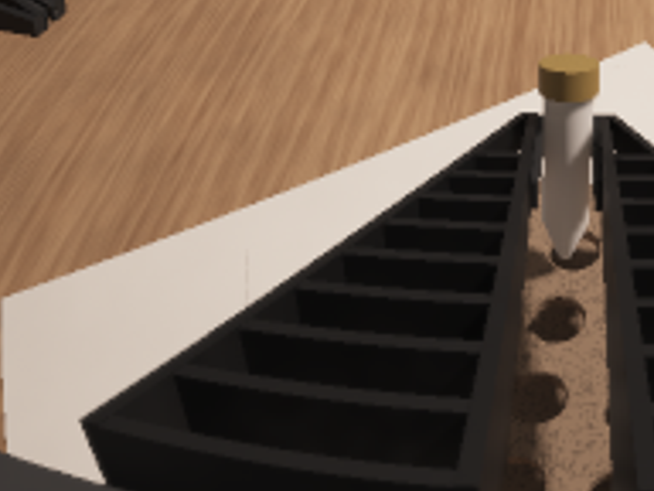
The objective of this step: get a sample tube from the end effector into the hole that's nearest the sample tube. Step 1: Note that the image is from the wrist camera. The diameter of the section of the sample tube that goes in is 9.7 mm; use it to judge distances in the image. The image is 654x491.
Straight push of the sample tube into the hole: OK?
No. Swing the sample tube's back end 7° to the left and 19° toward the viewer, pivoting on its tip. Move the sample tube 2.1 mm to the right and 4.7 mm away from the viewer. Then guide it straight in.

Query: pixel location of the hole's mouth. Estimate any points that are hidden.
(573,249)

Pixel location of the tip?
(564,255)

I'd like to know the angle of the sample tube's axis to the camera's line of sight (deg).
58°

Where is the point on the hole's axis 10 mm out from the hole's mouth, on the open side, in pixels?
(570,219)

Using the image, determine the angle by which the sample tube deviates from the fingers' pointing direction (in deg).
90°

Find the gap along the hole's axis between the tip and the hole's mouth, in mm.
3.9 mm

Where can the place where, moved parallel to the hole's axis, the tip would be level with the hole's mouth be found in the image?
(566,267)
